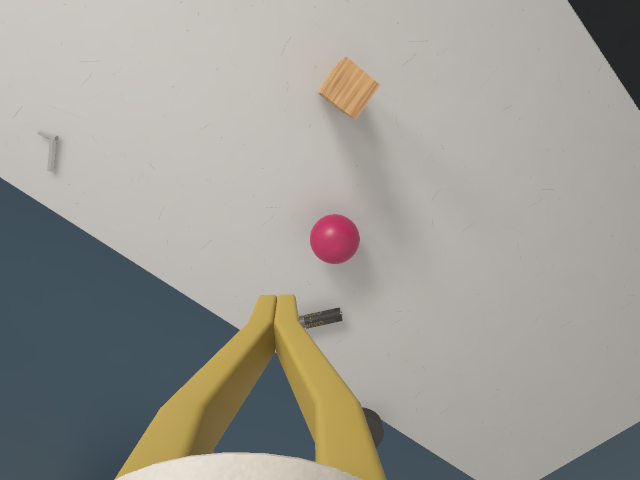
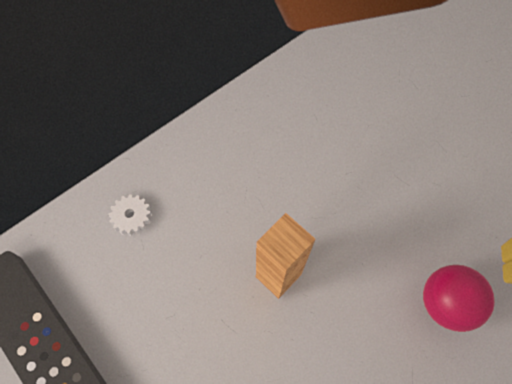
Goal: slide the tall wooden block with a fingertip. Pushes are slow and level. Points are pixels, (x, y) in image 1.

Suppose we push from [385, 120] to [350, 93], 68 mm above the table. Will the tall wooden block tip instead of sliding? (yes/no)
yes
